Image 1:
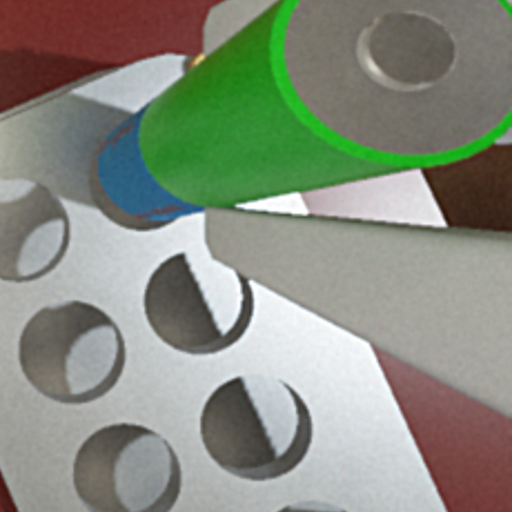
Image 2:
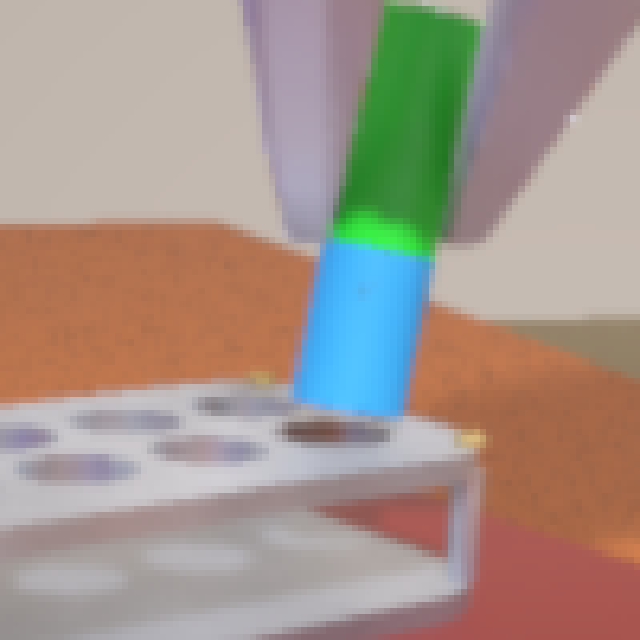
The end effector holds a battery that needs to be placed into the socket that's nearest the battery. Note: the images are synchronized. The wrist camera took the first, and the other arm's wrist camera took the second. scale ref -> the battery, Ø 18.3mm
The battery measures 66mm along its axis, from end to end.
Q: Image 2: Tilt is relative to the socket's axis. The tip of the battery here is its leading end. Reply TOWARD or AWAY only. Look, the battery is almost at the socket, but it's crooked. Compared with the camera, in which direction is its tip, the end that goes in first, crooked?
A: TOWARD
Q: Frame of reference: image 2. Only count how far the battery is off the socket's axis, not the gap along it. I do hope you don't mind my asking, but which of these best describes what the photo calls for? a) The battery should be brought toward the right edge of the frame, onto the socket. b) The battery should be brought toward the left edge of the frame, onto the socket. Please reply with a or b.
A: b
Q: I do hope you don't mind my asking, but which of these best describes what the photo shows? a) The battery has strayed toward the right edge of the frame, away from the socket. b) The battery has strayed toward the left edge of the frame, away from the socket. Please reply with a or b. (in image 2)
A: a
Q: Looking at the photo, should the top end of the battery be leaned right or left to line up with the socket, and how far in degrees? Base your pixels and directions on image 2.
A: Left, 9°
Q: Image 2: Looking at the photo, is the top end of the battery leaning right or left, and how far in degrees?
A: Right, 9°
